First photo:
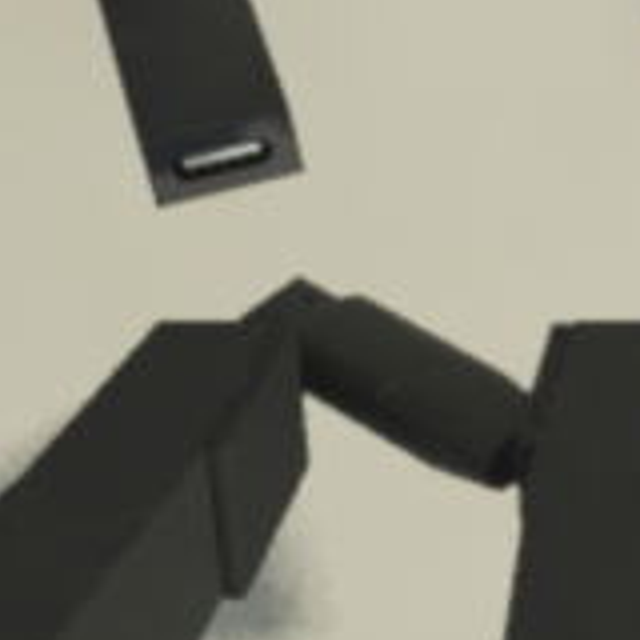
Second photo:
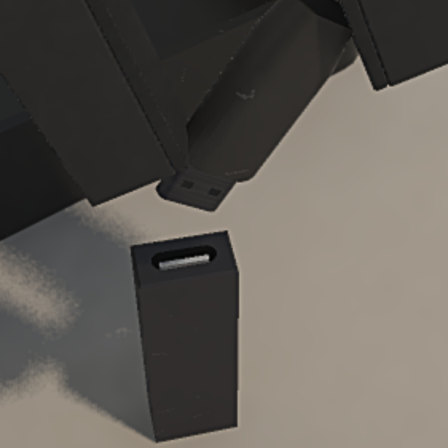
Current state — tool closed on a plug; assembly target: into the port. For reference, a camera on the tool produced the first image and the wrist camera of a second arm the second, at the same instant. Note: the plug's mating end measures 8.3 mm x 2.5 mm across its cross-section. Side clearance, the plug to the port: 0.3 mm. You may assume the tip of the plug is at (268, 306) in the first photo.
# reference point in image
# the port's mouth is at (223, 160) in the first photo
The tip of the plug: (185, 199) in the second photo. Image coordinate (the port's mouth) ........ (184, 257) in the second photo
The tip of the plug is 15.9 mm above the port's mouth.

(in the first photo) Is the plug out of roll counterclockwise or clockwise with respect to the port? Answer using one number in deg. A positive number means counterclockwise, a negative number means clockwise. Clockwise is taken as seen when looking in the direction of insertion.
-1.2
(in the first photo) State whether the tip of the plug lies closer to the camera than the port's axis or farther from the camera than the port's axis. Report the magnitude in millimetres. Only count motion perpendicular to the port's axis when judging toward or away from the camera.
Farther, 4.1 mm
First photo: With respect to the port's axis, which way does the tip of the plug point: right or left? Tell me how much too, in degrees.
Left, 31.1°
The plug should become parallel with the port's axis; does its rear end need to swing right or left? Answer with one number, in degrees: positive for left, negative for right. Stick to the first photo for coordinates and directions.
+31.1
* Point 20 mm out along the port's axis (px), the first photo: (268, 300)
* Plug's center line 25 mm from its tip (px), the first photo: (478, 426)
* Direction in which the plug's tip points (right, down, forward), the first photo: [-0.79, -0.41, 0.45]
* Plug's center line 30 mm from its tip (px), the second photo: (324, 6)
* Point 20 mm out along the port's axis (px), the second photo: (178, 151)
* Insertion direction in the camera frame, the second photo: [-0.07, 0.63, 0.77]
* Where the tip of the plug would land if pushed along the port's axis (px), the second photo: (189, 281)
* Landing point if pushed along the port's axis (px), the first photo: (233, 195)
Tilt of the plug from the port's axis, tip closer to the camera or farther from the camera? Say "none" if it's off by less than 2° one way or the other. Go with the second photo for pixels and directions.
Closer
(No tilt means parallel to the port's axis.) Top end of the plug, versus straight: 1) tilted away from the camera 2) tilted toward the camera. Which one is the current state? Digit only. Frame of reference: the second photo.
1
